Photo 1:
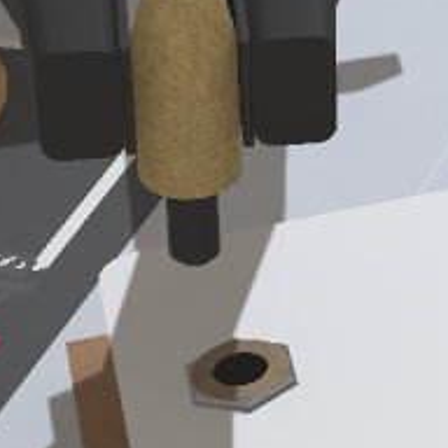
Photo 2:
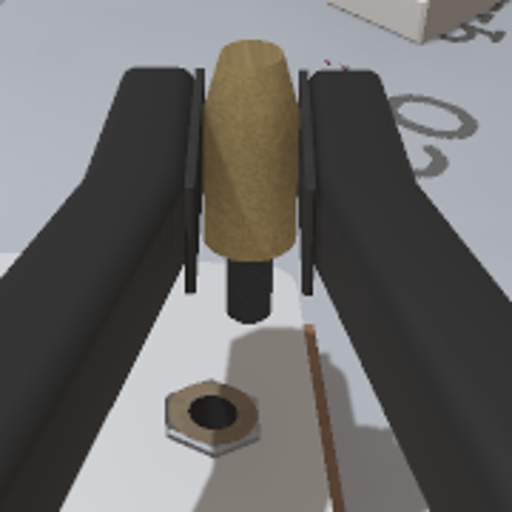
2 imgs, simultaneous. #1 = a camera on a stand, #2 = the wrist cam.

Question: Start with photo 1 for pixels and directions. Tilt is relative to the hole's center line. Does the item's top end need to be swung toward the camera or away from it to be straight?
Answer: The top end needs to be swung away from the camera.
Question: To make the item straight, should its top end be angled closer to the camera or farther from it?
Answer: It should be angled farther from the camera.
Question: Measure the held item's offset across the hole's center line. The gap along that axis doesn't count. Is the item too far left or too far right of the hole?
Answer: left
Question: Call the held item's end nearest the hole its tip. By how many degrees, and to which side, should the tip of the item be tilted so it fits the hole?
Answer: 5° to the right
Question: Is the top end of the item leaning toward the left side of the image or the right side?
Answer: Right side
